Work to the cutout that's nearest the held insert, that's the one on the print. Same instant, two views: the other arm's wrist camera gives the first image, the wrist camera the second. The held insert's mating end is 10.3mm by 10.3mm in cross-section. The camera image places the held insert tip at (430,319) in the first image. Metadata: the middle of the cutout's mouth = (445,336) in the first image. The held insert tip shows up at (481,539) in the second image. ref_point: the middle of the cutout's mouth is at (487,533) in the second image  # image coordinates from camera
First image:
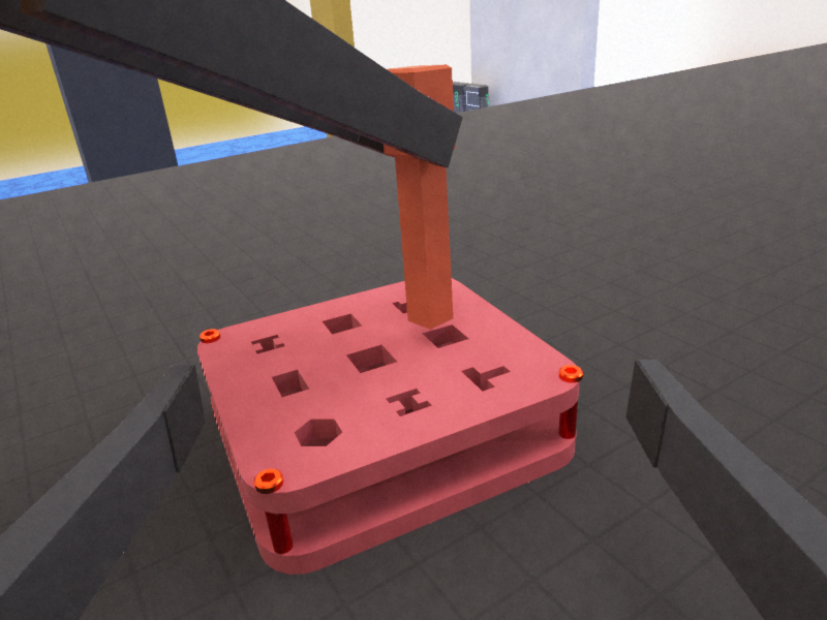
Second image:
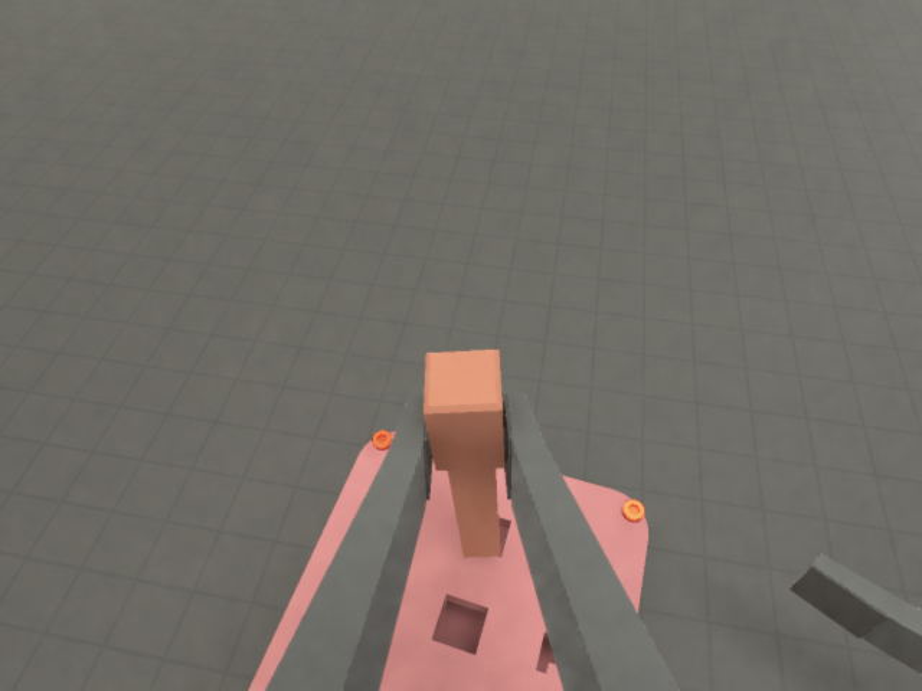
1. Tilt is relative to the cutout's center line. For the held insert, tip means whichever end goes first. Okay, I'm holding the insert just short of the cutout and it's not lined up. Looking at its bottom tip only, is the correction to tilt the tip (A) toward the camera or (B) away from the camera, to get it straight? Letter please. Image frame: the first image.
B
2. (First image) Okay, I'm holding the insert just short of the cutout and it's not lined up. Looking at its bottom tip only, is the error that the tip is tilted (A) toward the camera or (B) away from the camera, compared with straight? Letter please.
A
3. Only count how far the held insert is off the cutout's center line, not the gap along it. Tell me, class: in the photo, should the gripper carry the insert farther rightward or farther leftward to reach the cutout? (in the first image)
It should carry it farther rightward.
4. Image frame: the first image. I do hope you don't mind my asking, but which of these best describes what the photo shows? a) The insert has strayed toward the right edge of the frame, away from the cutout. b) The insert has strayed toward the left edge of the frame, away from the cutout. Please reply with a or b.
b
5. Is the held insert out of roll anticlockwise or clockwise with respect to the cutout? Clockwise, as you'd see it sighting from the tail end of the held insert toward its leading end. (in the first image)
anticlockwise
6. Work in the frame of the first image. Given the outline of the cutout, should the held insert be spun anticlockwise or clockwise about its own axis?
clockwise
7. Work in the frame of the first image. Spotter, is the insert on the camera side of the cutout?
Yes
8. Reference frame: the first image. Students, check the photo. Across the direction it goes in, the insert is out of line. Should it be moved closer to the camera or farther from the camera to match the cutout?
Farther
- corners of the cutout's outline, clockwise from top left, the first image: (421,333), (452,324), (469,338), (438,348)
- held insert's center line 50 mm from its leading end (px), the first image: (420,162)
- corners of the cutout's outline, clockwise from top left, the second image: (474,510), (511,520), (501,557), (463,545)
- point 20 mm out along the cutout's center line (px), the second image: (488,505)
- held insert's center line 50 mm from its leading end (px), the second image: (470,448)
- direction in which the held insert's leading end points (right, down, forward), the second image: [0.07, 0.64, 0.76]
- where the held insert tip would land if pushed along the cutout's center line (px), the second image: (481,548)
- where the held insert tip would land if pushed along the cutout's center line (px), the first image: (431,339)
